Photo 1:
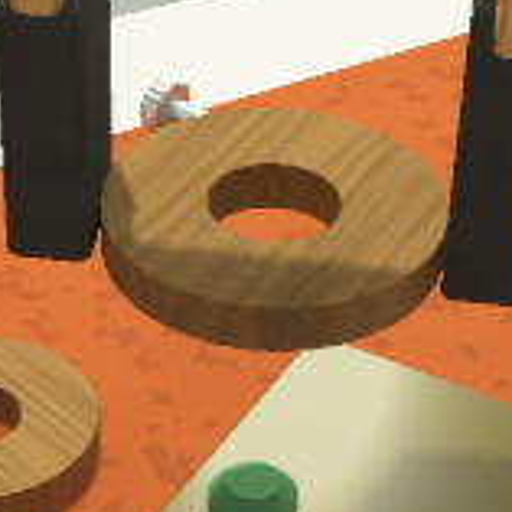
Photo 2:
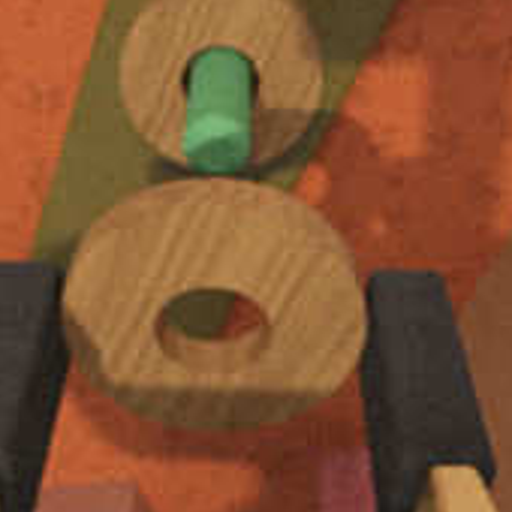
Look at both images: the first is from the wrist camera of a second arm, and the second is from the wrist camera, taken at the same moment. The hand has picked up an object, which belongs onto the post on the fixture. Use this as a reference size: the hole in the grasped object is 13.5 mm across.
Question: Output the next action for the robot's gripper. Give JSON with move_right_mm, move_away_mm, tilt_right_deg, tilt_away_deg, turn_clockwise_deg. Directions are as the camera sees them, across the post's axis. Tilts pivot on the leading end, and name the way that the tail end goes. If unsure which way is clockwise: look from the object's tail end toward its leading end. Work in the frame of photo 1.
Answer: {"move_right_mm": -0.9, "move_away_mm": 0.9, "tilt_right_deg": 0, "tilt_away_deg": 0, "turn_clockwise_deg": 0}
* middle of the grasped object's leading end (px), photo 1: x=272, y=246
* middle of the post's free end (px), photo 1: x=253, y=479
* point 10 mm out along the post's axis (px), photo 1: x=256, y=411
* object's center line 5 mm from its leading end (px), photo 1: x=274, y=205
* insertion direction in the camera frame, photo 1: [-0.03, 0.74, 0.67]
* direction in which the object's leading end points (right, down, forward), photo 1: [-0.03, 0.74, 0.67]
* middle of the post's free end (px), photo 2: x=215, y=153
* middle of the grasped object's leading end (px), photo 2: x=214, y=301
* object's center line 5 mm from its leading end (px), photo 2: x=212, y=329
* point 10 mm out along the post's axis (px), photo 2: x=213, y=190
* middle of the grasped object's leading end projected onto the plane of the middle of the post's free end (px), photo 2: x=222, y=158
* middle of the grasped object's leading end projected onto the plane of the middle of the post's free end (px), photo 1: x=261, y=485
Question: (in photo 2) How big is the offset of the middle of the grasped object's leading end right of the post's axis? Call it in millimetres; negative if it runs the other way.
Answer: 1.1
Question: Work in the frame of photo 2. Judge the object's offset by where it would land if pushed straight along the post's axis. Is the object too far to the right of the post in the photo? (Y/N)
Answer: Y
